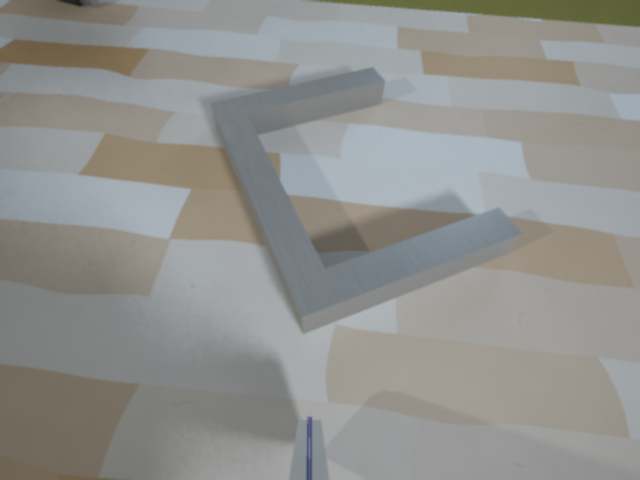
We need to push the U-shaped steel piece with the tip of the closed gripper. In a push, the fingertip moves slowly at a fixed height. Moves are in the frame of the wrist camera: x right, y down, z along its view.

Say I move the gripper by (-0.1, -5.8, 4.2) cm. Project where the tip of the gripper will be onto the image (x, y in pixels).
(310, 247)

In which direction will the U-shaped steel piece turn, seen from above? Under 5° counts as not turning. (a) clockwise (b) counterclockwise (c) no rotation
c
